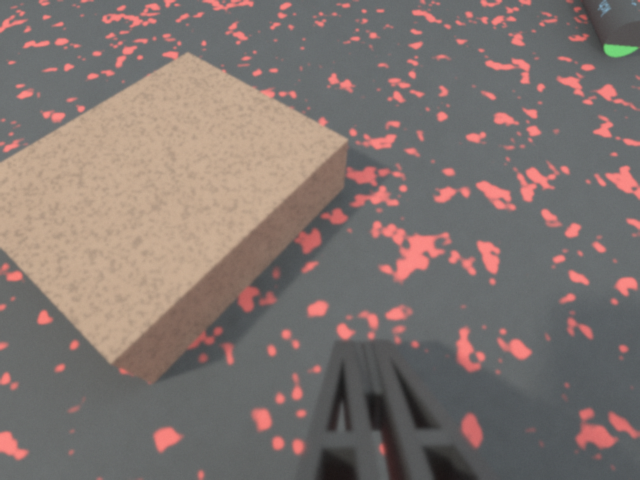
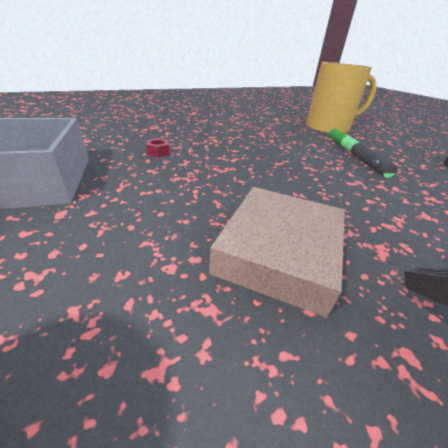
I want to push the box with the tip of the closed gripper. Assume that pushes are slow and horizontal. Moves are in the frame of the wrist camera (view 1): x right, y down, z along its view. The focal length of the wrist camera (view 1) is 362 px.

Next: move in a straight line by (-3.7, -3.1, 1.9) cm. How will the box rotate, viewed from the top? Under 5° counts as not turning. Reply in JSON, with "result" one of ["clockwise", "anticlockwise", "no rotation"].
{"result": "no rotation"}

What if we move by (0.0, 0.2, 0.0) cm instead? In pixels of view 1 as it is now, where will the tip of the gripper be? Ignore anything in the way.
(361, 365)
